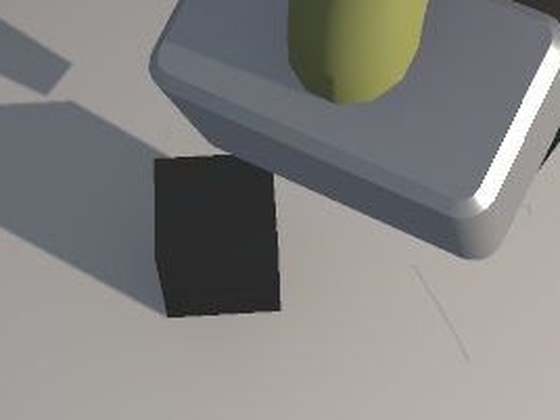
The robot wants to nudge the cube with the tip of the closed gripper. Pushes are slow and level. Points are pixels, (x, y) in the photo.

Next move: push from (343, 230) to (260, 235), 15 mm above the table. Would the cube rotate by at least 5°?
No.
